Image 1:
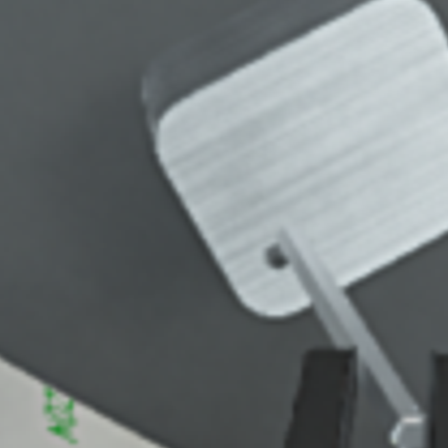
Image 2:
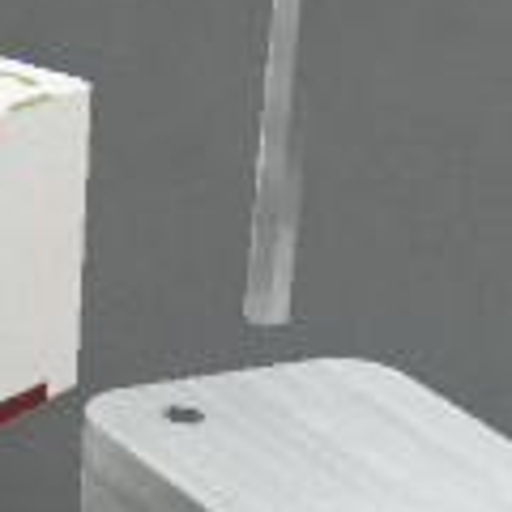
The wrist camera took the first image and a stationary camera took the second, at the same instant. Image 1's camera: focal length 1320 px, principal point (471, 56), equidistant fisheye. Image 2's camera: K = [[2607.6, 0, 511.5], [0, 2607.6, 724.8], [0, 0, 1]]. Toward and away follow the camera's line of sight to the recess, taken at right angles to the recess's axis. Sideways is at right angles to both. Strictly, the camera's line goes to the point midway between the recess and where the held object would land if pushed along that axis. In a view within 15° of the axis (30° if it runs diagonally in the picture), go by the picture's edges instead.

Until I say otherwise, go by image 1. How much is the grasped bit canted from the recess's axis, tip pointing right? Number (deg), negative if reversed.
-2
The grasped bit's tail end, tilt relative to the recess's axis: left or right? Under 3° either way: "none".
none
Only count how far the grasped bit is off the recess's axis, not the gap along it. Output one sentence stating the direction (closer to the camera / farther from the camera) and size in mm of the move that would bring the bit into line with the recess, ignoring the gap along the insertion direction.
Move it 6.9 mm farther from the camera.
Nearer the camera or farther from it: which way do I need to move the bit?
Farther from it.
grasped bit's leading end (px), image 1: (291, 237)
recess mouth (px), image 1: (278, 256)
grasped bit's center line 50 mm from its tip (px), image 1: (397, 412)
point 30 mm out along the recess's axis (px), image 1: (321, 348)
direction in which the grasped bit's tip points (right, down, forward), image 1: [-0.34, -0.24, 0.91]
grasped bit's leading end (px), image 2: (265, 317)
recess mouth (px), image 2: (183, 415)
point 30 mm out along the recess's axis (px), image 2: (204, 120)
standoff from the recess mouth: 10.6 mm
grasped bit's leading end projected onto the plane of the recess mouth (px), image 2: (257, 417)
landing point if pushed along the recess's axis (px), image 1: (277, 209)
